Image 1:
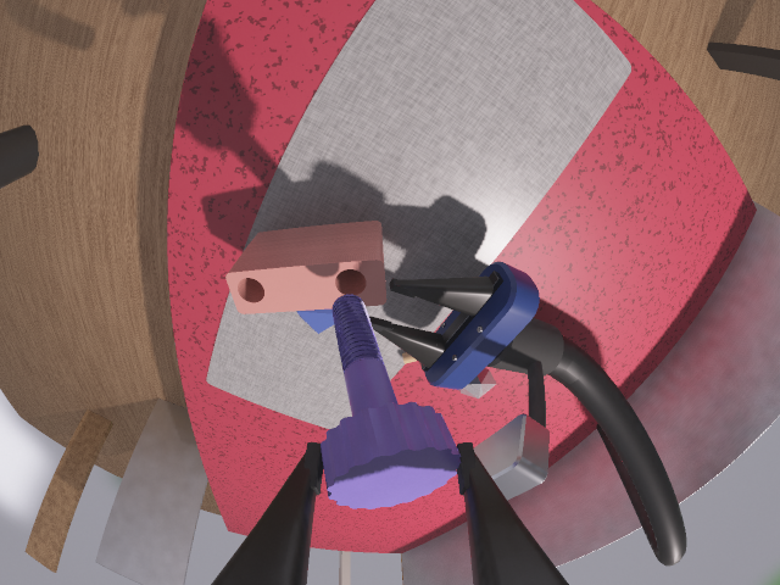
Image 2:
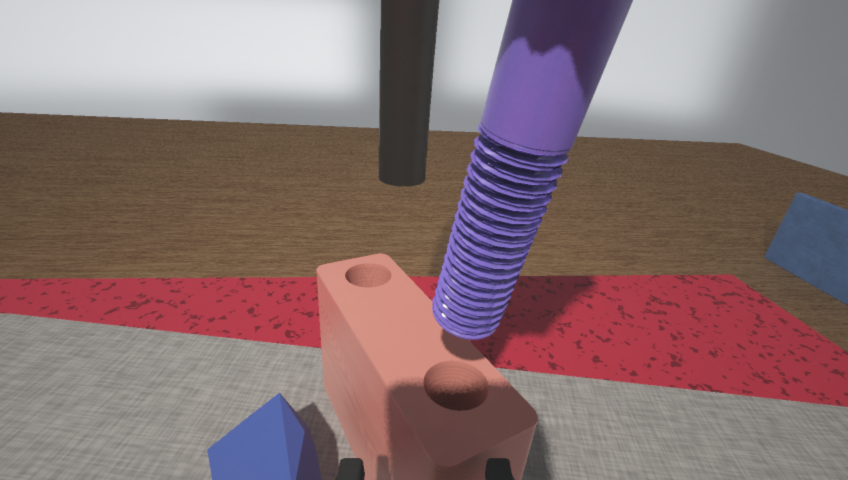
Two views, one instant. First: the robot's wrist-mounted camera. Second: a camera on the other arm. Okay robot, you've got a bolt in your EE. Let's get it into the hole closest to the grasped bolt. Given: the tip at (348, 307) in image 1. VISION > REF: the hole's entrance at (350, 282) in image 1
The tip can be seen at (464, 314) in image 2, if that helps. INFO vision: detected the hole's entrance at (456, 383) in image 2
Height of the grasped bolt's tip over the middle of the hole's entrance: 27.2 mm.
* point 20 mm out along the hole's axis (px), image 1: (348, 300)
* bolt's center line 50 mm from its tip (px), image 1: (363, 366)
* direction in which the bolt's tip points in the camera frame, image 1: [-0.24, -0.51, 0.82]
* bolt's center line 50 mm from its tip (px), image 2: (519, 151)
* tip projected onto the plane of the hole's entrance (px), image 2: (455, 384)
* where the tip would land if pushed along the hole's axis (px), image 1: (350, 283)
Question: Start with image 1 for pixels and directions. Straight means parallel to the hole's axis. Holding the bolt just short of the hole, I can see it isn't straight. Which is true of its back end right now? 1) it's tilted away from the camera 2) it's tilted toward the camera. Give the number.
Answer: 2
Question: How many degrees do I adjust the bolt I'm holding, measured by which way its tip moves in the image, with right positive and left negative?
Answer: 11°
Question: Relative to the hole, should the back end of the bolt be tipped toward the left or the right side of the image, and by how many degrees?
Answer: Toward the left side, 11 degrees
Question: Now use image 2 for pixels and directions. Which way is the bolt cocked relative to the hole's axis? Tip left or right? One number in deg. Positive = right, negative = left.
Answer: -8
